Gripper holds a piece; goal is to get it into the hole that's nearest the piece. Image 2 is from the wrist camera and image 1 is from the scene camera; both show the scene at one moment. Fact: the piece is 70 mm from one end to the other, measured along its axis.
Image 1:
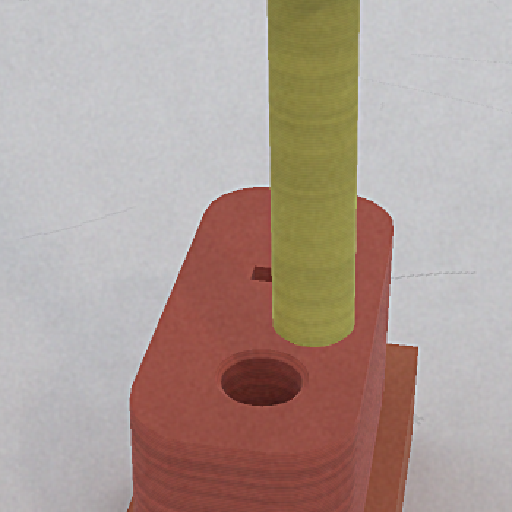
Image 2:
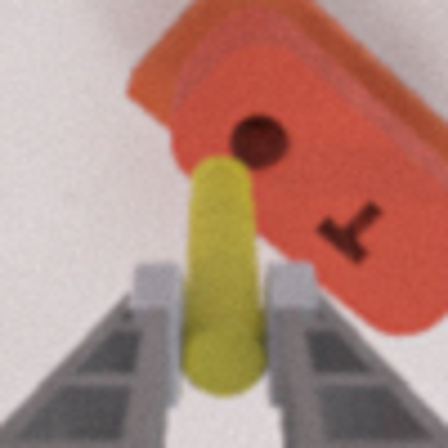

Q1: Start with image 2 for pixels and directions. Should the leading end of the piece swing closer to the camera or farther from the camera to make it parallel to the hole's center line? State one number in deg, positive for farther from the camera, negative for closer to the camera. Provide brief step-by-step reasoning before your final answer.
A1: Leading end at (220, 183)
50 mm back along its center line: (222, 295)
If it were straight, that would be at (221, 304)
The difference has a component of 8.4 px closer to the camera
At about 5.8 px/mm, that's 8.4 / 5.8 = 1.4 mm
Its back end leans asin(1.4 / 50) = 2° that way, so its leading end points farther from the camera
So: -2
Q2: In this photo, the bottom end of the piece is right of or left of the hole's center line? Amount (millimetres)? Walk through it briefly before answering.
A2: Leading end at (220, 183), hole at (258, 143)
Gap along the axis ≈ 12.9 mm
Pushed straight in, it lands at (219, 160)
Its miss has a component of 39.6 px left
Scale that way ≈ 4.78 px/mm
Offset = 39.6 / 4.78 = 8.3 mm
So: 8.3 mm left
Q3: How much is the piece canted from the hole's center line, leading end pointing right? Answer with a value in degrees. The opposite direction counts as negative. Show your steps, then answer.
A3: Leading end at (220, 183)
50 mm back along its center line: (222, 295)
If it were straight, that would be at (221, 304)
The difference has a component of 1.9 px right
At about 6.53 px/mm, that's 1.9 / 6.53 = 0.3 mm
Its back end leans asin(0.3 / 50) = 0° that way
So: 0
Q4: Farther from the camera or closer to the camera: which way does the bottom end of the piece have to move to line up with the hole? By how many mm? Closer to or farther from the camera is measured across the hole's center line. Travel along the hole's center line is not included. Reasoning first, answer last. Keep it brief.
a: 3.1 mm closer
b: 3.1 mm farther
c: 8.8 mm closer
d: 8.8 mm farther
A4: Image 2: leading end at (220, 183), hole at (258, 143)
Image 1: leading end at (313, 325), hole at (261, 376)
Let g be the gap along the axis, d the offset away from image 2's camera, and s the offset to the right in image 2
s ≈ -8.3 mm
In image 2 it looks 6.9 mm out along the axis: 0.34 g + 0.94 d + 0.05 s = 6.9
In image 1 it looks 7.5 mm out along the axis: 0.8 g + 0.35 d + 0.48 s = 7.5
Solving: g = 13.0 mm, d = 3.1 mm
So: a
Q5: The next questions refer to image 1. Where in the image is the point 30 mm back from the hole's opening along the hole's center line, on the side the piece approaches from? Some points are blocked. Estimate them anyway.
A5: (263, 206)
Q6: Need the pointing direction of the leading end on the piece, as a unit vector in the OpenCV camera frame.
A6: [0.02, 0.87, 0.49]
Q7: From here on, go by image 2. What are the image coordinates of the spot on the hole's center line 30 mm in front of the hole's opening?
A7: (265, 199)
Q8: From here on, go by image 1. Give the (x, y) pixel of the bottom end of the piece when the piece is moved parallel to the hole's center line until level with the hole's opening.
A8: (311, 396)
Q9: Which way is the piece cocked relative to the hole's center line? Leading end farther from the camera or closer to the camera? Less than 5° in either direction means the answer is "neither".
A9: neither
